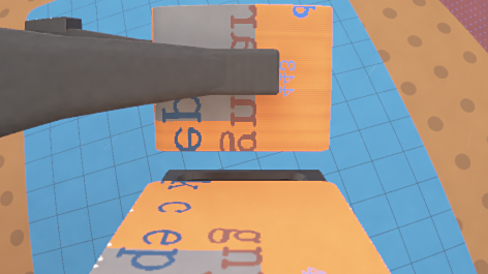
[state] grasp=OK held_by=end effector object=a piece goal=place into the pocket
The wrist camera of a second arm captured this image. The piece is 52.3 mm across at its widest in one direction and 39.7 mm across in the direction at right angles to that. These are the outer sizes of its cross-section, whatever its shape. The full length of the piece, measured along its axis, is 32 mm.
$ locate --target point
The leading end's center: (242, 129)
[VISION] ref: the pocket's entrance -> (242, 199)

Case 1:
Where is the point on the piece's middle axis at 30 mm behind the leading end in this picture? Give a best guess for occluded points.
(242, 20)
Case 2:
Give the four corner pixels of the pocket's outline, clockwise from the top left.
(185, 173), (299, 173), (326, 236), (157, 236)
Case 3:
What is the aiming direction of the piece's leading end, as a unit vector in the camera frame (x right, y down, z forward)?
[0.00, 0.96, 0.27]
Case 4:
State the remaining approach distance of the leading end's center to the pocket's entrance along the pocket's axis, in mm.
21.9 mm
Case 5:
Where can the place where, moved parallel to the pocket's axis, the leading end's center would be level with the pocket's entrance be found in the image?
(242, 203)
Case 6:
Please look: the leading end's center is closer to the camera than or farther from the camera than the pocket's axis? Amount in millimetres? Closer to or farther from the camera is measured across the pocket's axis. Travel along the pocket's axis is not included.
Closer, 3.7 mm
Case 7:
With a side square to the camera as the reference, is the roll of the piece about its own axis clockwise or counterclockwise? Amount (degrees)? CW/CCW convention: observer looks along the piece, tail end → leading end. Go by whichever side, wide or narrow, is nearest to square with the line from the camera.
0°
